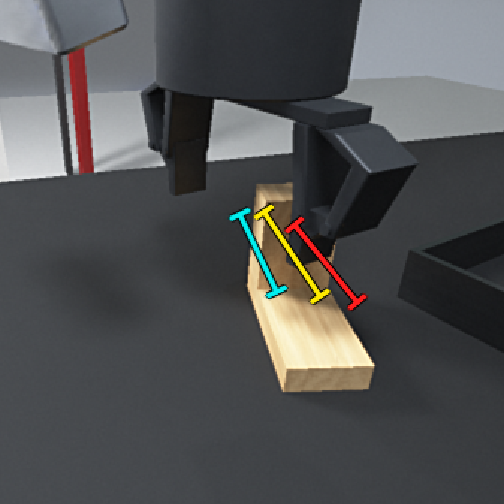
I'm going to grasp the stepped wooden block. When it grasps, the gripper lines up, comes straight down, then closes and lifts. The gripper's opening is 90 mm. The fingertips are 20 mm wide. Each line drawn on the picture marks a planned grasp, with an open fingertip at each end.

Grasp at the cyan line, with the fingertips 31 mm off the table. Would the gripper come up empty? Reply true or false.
false
